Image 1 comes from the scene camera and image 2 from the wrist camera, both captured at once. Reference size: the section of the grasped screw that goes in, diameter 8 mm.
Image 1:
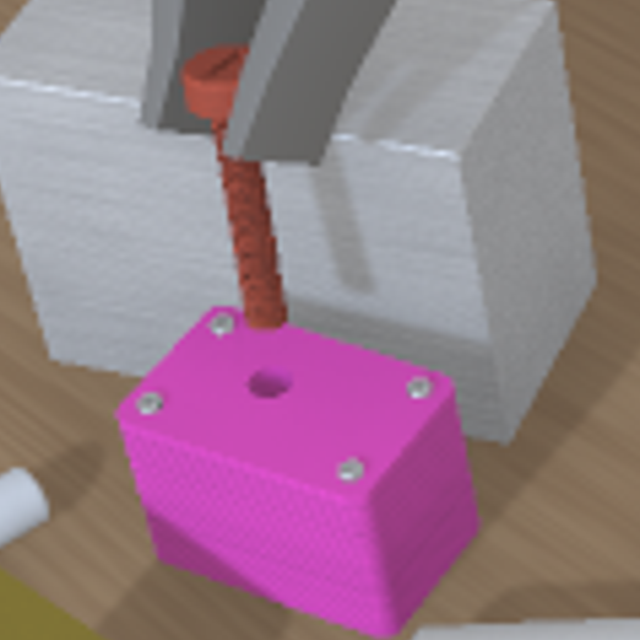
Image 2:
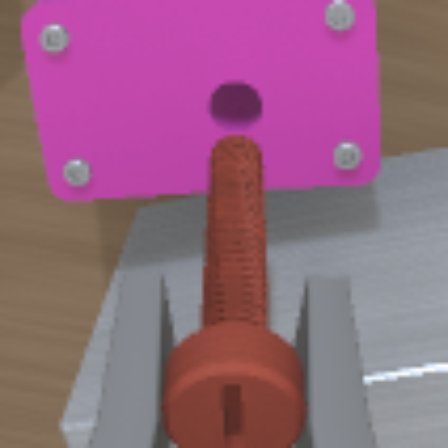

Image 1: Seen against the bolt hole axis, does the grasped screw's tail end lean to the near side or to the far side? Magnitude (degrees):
8° to the far side

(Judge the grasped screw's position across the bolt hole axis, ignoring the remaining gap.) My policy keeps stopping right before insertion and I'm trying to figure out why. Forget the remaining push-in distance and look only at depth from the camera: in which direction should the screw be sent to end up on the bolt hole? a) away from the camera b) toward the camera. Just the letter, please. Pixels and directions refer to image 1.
b

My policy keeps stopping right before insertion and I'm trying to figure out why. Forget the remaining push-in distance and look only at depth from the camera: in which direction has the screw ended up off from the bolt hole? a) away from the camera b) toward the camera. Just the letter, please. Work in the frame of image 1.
a

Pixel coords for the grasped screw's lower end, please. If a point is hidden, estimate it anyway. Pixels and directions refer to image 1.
[267, 320]

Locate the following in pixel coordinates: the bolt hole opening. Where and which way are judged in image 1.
[270, 382]

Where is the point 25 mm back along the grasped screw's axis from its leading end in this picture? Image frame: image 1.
[248, 210]

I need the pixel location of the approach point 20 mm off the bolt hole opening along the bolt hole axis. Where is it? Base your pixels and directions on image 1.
[252, 305]

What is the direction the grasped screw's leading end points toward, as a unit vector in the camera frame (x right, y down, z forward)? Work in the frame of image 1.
[0.02, 0.85, 0.52]

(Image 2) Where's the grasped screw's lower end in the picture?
[236, 156]

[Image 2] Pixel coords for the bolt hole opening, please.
[235, 107]

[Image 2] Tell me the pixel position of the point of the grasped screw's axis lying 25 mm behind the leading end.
[235, 250]

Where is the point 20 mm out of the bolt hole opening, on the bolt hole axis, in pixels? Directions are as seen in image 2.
[226, 152]

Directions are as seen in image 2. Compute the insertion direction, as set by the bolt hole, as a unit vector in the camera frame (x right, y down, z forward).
[0.10, -0.57, 0.82]

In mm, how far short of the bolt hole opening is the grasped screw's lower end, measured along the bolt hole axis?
13 mm

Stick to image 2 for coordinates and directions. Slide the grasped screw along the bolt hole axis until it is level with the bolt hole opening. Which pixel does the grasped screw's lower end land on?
[241, 127]

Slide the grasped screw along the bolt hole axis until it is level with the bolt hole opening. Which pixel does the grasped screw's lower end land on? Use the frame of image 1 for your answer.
[278, 369]

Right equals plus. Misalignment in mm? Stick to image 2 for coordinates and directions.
2 mm

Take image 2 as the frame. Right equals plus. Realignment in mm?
-2 mm
